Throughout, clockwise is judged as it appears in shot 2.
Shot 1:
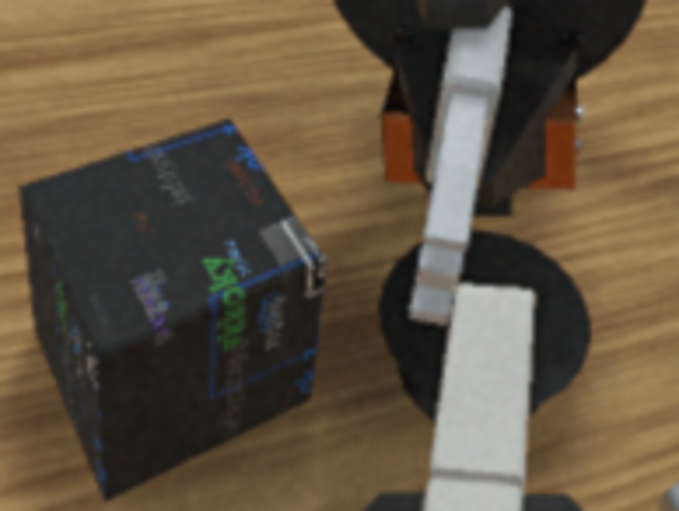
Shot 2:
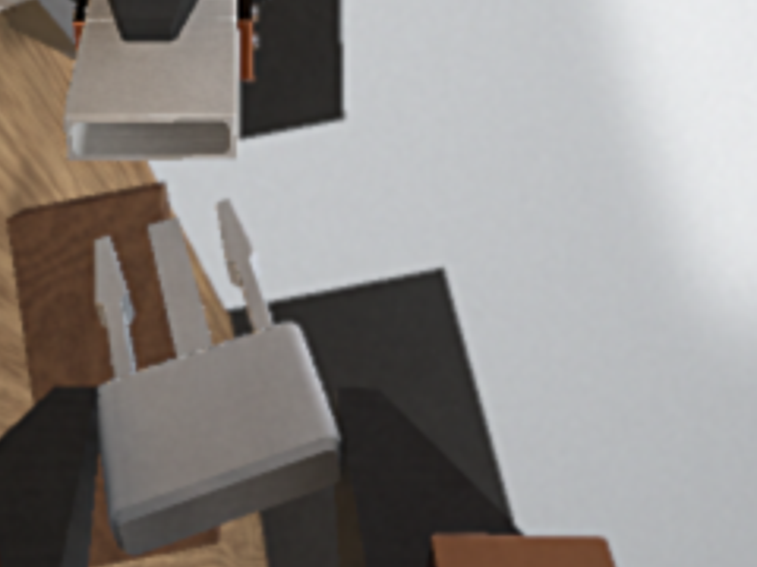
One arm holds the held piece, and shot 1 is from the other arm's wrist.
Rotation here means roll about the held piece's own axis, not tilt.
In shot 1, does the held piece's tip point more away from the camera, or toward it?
toward

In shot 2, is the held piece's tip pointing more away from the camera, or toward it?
away

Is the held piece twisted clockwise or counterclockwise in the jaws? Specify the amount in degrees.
counterclockwise, 11°
